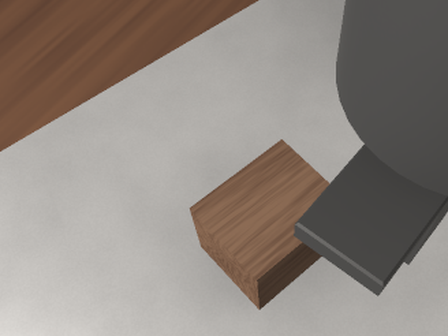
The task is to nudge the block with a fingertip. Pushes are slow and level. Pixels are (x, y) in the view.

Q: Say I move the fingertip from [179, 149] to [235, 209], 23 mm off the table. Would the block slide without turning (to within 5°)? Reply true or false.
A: false
